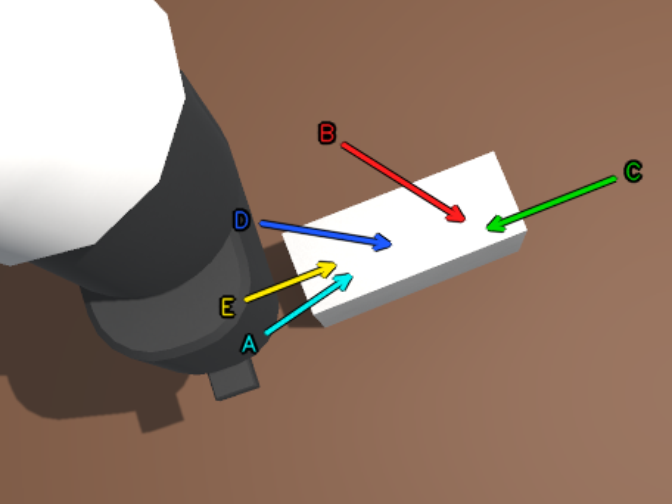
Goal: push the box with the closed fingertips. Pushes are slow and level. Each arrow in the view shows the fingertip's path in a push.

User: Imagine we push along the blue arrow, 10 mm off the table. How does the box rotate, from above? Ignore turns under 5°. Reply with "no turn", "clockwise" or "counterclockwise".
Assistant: counterclockwise
